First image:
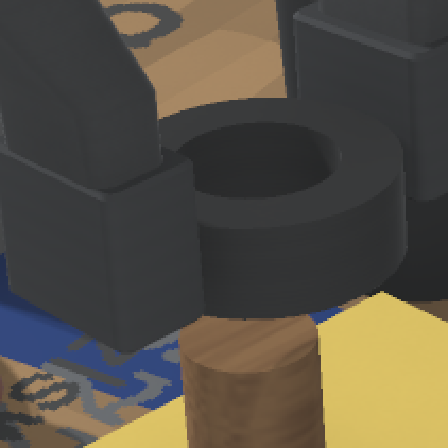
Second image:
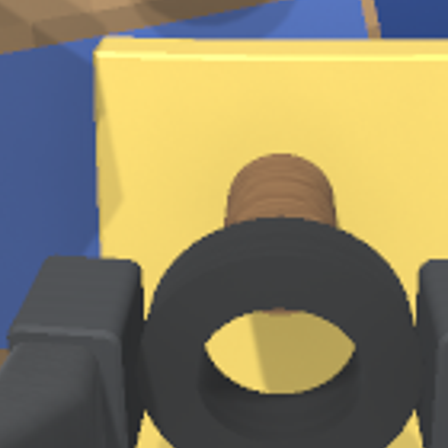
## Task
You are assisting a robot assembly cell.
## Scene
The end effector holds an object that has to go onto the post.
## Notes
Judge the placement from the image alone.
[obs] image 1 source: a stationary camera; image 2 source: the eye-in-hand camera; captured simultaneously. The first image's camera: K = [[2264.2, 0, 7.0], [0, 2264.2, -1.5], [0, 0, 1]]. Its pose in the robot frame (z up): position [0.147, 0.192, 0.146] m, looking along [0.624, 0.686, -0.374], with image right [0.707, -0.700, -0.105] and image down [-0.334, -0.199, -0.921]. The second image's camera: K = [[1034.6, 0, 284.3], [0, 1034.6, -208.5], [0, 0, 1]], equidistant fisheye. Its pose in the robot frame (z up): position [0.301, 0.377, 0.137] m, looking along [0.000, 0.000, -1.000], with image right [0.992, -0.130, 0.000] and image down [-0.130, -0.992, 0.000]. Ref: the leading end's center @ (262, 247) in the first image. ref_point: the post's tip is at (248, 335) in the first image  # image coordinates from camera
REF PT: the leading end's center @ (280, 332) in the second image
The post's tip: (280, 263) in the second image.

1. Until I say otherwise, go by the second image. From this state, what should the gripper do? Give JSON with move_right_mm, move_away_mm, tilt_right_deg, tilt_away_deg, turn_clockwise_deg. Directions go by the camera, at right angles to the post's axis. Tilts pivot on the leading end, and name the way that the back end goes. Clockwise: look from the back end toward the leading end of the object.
{"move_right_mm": -0.1, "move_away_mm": -3.0, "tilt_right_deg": 0, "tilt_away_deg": 0, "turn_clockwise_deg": 0}
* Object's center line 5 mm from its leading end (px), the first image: (259, 202)
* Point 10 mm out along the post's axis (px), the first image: (241, 247)
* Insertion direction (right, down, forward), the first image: [0.10, 0.92, 0.37]
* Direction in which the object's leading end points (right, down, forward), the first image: [0.10, 0.92, 0.37]
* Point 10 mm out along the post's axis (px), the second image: (279, 303)
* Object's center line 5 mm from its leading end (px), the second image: (280, 355)
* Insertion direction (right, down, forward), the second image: [0.00, 0.00, 1.00]
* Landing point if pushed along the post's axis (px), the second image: (280, 285)
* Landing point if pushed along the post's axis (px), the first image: (269, 346)
